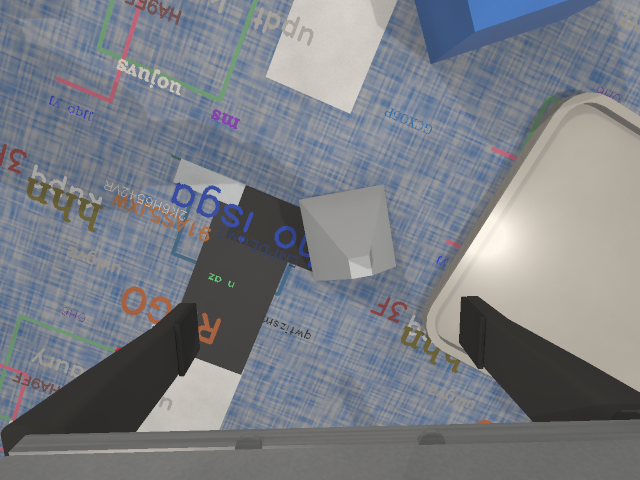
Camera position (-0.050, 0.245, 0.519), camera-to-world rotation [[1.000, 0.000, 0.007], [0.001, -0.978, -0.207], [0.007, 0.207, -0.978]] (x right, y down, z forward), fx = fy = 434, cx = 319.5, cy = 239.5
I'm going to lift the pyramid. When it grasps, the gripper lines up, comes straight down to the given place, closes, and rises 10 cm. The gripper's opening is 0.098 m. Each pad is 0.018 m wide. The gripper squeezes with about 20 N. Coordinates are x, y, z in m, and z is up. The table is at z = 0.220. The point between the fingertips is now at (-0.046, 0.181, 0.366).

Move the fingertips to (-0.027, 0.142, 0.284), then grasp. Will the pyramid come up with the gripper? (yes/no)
no

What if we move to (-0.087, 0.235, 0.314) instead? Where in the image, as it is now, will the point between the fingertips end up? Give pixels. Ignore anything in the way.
(237, 171)

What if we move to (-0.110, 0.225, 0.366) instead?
(148, 207)

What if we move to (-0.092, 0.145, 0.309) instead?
(236, 344)

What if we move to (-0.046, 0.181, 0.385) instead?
(330, 345)
